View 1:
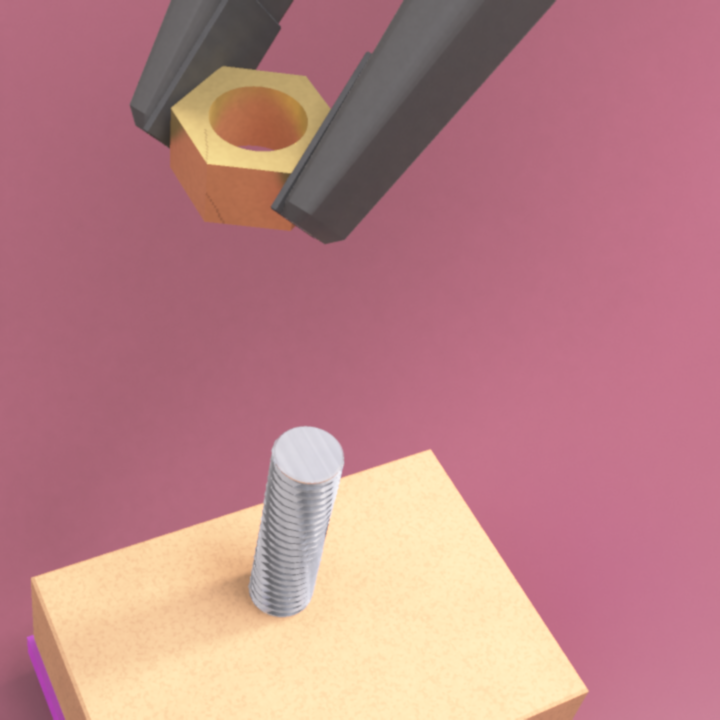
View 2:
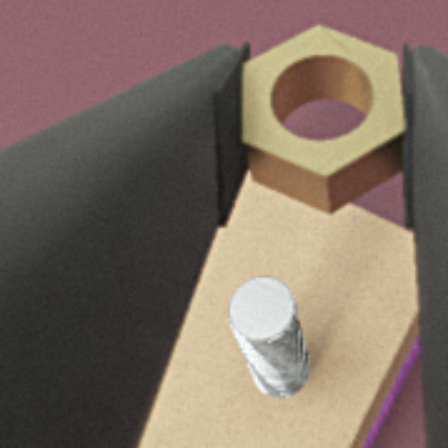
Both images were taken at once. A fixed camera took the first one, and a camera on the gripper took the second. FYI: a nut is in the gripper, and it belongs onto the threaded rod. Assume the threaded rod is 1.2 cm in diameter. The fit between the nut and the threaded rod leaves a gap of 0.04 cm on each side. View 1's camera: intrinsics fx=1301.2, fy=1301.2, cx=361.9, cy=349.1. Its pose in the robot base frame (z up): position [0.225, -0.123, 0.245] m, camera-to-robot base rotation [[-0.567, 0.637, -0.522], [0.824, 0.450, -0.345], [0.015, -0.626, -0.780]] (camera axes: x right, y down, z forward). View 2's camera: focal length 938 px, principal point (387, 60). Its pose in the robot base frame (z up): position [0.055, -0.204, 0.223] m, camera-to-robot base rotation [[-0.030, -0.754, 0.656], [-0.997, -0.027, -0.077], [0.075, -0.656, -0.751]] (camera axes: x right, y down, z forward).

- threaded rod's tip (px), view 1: (308, 452)
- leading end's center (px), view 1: (253, 177)
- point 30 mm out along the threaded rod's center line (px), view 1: (334, 325)
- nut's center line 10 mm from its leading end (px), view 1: (258, 119)
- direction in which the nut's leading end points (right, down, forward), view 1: [-0.13, 0.64, 0.76]
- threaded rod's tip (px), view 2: (261, 307)
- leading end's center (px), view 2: (326, 139)
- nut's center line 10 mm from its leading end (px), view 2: (322, 97)
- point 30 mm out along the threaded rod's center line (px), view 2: (239, 241)
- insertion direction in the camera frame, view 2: [0.00, 0.54, 0.84]
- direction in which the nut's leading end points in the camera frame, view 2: [0.00, 0.59, 0.81]
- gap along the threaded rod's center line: 52 mm
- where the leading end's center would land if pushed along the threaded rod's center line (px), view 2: (341, 279)
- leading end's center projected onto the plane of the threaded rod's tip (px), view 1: (222, 425)
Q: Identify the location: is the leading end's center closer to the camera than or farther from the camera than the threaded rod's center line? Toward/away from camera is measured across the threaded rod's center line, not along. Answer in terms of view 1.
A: farther
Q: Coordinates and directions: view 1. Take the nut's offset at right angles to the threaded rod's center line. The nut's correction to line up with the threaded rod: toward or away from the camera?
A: Toward
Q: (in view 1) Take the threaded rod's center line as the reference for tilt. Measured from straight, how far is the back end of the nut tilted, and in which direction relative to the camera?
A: 3°, toward the camera
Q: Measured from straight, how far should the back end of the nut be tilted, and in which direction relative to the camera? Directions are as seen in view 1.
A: 3°, away from the camera
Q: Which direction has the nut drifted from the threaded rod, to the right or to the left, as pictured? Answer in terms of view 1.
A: It has drifted to the left.
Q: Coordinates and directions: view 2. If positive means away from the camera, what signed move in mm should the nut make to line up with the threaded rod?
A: -1 mm
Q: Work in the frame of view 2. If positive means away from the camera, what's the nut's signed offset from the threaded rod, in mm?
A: +1 mm
